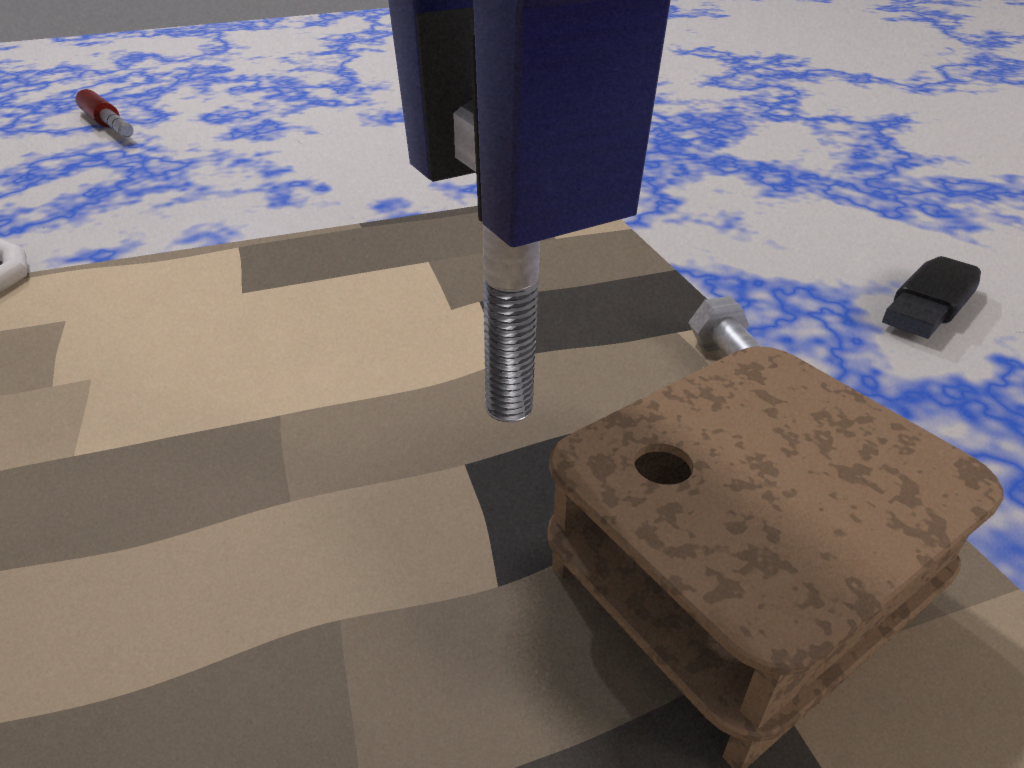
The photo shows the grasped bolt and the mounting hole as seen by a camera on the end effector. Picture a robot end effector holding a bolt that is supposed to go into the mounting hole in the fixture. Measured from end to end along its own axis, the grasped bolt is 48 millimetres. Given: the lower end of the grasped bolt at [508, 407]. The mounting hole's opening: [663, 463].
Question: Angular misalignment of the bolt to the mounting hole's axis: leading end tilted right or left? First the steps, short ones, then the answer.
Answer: Leading end at [508, 407]
20 mm back along its center line: [510, 305]
If it were straight, that would be at [506, 302]
The difference has a component of 4.6 px right
At about 6.81 px/mm, that's 4.6 / 6.81 = 0.7 mm
Its upper end leans asin(0.7 / 20) = 2° that way, so its leading end points left
Answer: Left
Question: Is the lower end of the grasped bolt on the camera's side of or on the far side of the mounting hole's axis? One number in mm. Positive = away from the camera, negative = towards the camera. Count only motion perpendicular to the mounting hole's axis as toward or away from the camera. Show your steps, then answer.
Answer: Leading end at [508, 407], mounting hole at [663, 463]
Gap along the axis ≈ 1.9 mm
Pushed straight in, it lands at [509, 416]
Its miss has a component of 35.7 px away from the camera
Scale that way ≈ 4.24 px/mm
Offset = 35.7 / 4.24 = 8.4 mm
Answer: 8.4
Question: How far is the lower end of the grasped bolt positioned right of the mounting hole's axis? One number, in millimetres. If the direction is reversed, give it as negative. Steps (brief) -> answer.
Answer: Leading end at [508, 407], mounting hole at [663, 463]
Gap along the axis ≈ 1.9 mm
Pushed straight in, it lands at [509, 416]
Its miss has a component of 157.0 px left
Scale that way ≈ 6.33 px/mm
Offset = 157.0 / 6.33 = 24.8 mm
Answer: -24.8
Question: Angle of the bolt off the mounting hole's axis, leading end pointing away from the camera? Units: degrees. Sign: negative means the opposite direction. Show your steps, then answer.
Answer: If it were straight, the bolt would be seen about 50° from end-on
It's seen about 48° from end-on
Its upper end leans 50 - 48 = 2° towards the camera, so its leading end points away from the camera
Answer: 2
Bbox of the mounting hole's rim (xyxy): [634, 443, 693, 484]
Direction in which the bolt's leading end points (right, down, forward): [-0.02, 0.76, 0.65]
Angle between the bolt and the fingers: 3 deg
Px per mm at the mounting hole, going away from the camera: 4.6
